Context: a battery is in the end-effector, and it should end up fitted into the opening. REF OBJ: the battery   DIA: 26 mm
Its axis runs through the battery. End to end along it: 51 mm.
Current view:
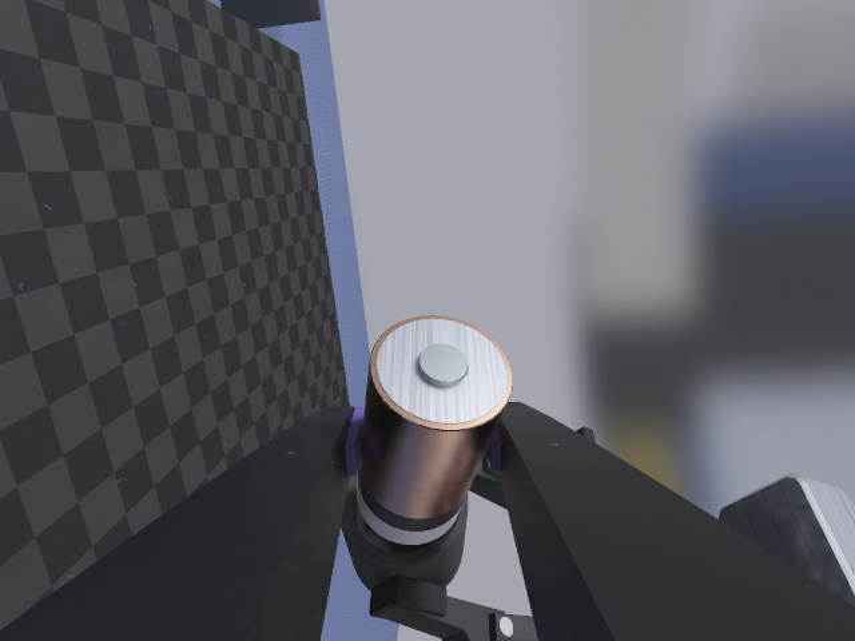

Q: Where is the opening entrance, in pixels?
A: [402, 497]
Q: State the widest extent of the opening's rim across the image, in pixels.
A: 103 px
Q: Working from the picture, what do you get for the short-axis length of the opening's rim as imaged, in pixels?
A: 97 px
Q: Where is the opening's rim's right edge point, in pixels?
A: [453, 492]
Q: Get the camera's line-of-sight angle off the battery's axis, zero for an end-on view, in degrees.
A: 26°
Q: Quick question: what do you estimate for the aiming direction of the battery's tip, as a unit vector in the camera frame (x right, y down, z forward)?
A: [-0.14, 0.68, 0.72]
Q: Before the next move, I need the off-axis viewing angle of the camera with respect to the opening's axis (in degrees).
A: 25°
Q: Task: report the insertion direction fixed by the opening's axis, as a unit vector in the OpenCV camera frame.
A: [0.01, 0.68, 0.73]
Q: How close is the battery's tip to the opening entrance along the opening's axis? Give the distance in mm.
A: 8 mm
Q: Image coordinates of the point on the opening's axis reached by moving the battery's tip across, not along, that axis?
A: [401, 483]
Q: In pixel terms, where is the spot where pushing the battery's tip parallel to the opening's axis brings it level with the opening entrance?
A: [410, 505]
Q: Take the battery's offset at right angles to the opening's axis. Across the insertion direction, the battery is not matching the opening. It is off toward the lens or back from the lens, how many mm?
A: Toward the lens, 2 mm.
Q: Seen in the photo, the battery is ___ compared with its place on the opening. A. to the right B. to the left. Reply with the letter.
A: A
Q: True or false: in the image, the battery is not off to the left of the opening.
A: True
